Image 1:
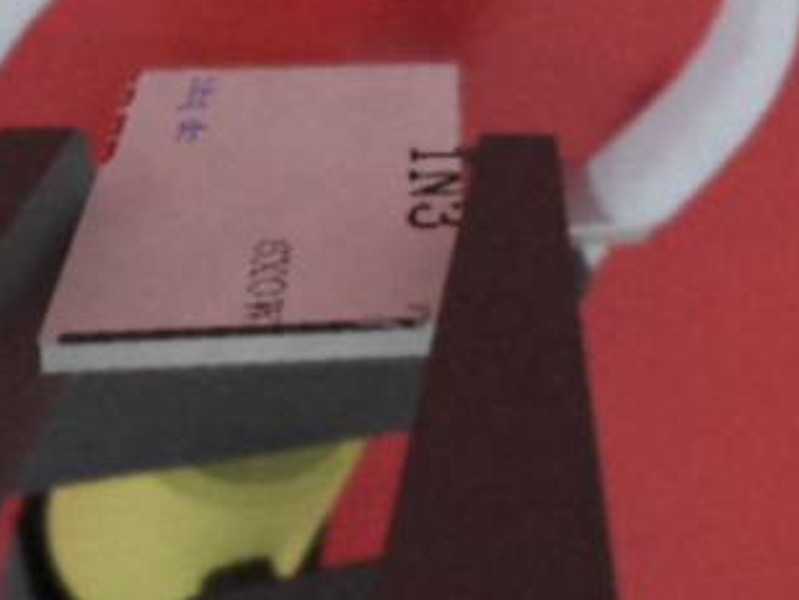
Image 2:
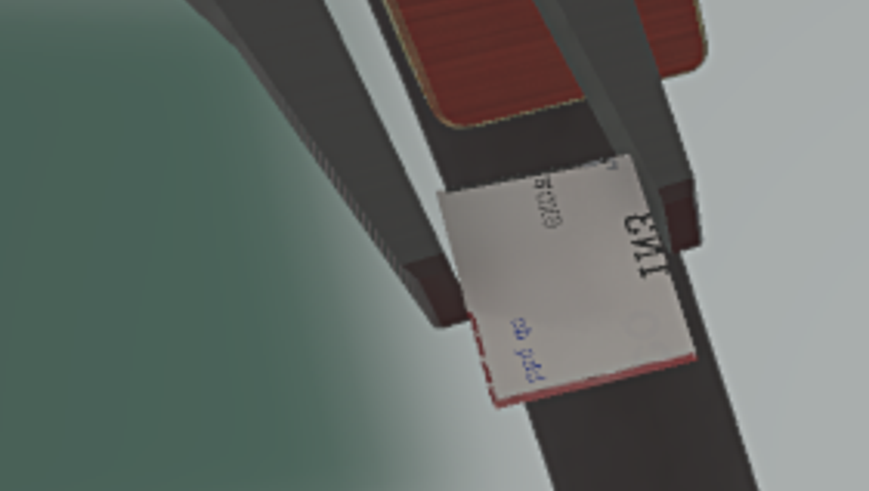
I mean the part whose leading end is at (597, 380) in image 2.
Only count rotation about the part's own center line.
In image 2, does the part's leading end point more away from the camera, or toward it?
Toward
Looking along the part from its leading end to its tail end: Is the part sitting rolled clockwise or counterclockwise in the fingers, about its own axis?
Counterclockwise
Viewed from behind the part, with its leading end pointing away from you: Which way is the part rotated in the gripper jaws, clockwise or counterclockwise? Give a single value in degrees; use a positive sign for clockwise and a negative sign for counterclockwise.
2.1
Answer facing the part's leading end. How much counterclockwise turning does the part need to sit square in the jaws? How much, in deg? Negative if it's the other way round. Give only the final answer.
-2.1
